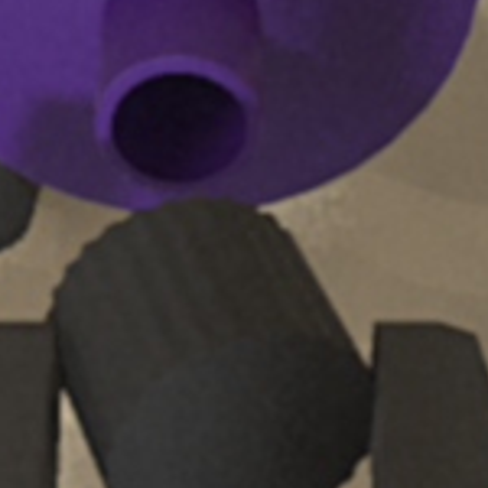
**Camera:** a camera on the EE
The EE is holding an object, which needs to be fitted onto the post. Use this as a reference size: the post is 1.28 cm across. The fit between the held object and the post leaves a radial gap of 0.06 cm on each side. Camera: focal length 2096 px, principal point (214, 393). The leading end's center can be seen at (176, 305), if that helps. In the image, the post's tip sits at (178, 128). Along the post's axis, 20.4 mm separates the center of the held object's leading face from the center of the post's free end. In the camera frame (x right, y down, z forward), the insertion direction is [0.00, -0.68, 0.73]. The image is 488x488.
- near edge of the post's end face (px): (180, 57)
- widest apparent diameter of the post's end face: 168 px
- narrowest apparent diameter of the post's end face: 137 px
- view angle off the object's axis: 43°
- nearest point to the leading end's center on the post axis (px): (175, 303)
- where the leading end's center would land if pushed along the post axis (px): (179, 131)

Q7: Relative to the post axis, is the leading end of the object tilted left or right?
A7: left

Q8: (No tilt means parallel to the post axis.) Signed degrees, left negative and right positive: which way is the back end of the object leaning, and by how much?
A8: +18°
